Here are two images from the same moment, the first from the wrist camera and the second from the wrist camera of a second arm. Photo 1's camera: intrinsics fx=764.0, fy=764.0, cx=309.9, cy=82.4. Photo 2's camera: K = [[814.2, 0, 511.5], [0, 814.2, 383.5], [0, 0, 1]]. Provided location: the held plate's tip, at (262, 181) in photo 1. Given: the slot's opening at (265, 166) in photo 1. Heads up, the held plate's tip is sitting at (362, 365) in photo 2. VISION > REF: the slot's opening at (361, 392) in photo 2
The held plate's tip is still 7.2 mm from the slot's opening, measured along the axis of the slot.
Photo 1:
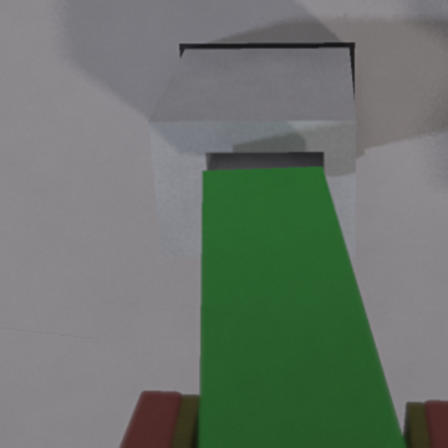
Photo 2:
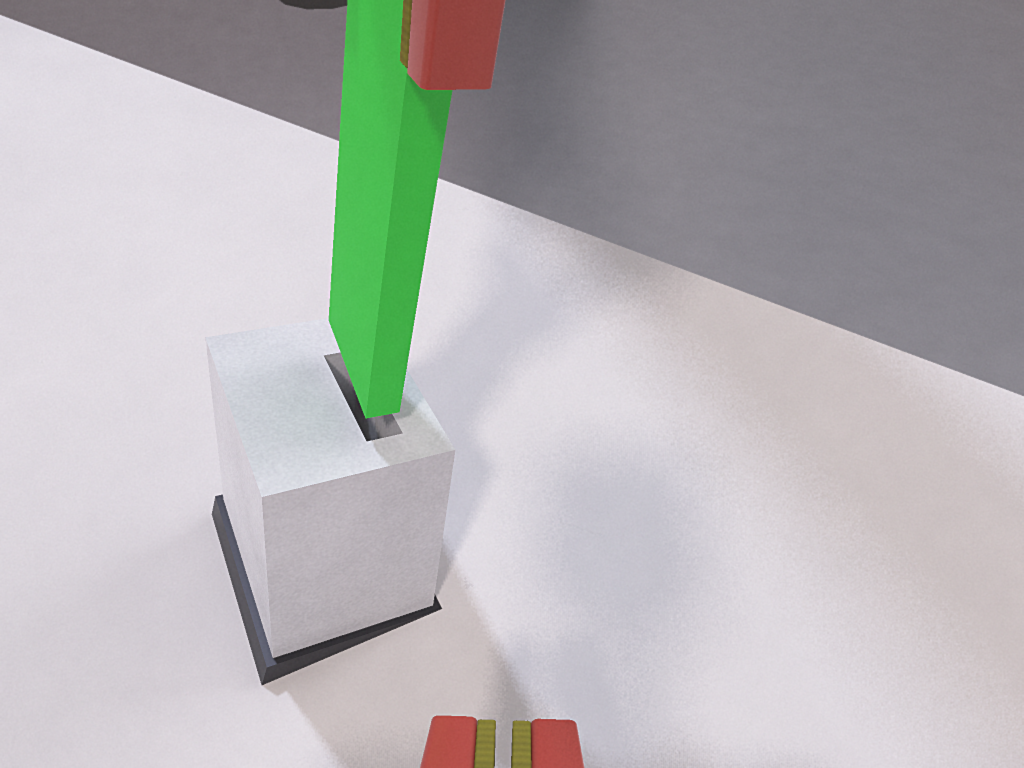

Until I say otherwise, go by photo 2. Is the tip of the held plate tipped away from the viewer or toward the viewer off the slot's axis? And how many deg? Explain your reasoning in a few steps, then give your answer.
If it were straight, the held plate would be seen about 51° from end-on
It's seen about 44° from end-on
Its rear end leans 51 - 44 = 7° toward the viewer, so its tip points away from the viewer
Final answer: 7 degrees away
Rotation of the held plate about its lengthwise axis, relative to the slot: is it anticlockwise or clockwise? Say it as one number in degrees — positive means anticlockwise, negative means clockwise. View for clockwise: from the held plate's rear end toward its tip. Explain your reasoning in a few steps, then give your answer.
Across its tip, its midline runs from (346, 367) to (378, 362)
Matched to the slot, that would run from (346, 368) to (378, 362)
So it's rolled about 2° clockwise
Final answer: -2
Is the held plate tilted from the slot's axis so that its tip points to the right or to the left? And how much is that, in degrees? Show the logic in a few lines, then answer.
Tip at (362, 365)
50 mm back along its center line: (385, 146)
If it were straight, that would be at (372, 124)
The difference has a component of 14.4 px to the right
At about 6.39 px/mm, that's 14.4 / 6.39 = 2.3 mm
Its rear end leans asin(2.3 / 50) = 3° that way, so its tip points to the left
Final answer: 3 degrees left
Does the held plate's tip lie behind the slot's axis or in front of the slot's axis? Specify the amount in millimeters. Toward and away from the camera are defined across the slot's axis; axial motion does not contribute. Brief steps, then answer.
Photo 2: tip at (362, 365), slot at (361, 392)
Photo 1: tip at (262, 181), slot at (265, 166)
Let g be the gap along the axis, d the offset away from photo 2's camera, and s the offset to the right in photo 2
s ≈ 0.0 mm
In photo 2 it looks 5.5 mm out along the axis: 0.76 g + 0.65 d = 5.5
In photo 1 it looks 0.0 mm across the axis (right is positive): -0.98 d + 0.19 s = 0.0
Solving: g = 7.2 mm, d = 0.0 mm
Final answer: 0.0 mm
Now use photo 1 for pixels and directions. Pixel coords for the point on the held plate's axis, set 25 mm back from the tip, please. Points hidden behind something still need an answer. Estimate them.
(271, 242)
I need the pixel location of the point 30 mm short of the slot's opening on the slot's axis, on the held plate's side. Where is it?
(254, 236)
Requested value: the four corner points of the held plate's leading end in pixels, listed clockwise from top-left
(202, 170), (322, 166), (321, 191), (203, 196)
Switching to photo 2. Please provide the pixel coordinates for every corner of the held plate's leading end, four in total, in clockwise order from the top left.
(328, 321), (359, 317), (399, 413), (365, 419)
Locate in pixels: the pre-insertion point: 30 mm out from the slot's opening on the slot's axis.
(366, 268)
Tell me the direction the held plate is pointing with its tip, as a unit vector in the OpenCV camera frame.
[-0.20, 0.67, 0.71]
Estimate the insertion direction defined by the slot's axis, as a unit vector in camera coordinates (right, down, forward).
[-0.15, 0.76, 0.63]
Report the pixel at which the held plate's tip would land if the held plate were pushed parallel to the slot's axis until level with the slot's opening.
(361, 392)
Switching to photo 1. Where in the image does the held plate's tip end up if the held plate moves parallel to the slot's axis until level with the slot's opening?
(265, 166)
